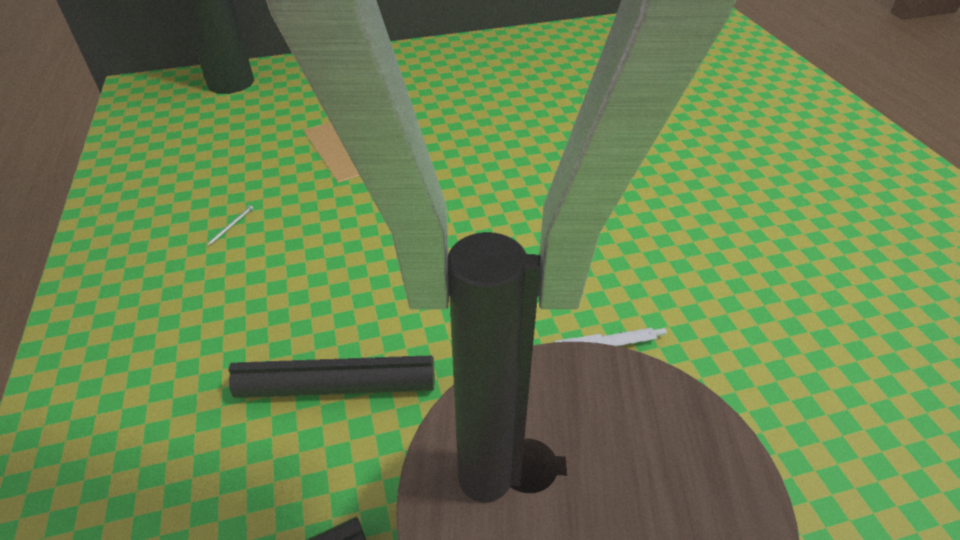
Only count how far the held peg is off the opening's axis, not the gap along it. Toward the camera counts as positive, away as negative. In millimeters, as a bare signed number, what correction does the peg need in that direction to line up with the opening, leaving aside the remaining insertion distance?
-5.8
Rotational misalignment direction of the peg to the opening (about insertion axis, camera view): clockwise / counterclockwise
clockwise
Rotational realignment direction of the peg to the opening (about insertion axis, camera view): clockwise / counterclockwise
counterclockwise
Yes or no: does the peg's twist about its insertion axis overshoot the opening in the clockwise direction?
Yes
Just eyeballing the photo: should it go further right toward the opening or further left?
It should go further right.
